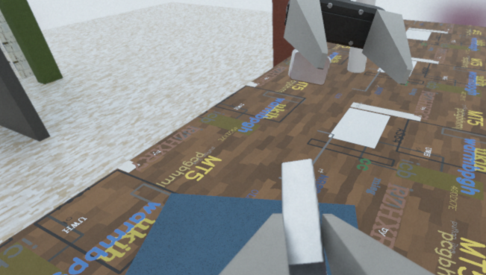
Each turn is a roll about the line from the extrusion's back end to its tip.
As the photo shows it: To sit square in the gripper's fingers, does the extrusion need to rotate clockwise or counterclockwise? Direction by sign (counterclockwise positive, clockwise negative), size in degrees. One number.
-11.9
